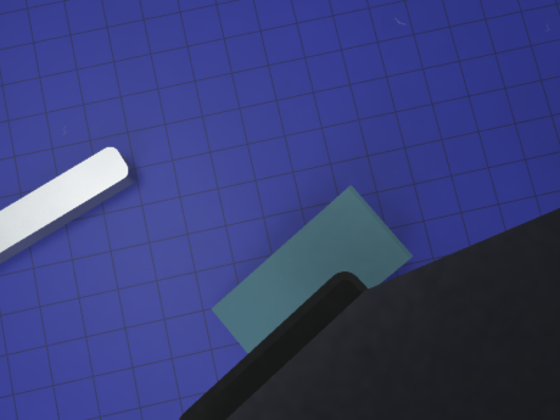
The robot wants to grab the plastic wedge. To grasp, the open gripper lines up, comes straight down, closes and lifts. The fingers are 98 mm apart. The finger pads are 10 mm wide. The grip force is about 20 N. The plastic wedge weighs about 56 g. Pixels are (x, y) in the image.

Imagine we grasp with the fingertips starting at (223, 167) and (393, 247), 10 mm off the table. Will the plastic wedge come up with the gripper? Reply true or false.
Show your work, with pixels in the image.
Way in: a finger hits the plastic wedge at (399, 247).
Answer: false
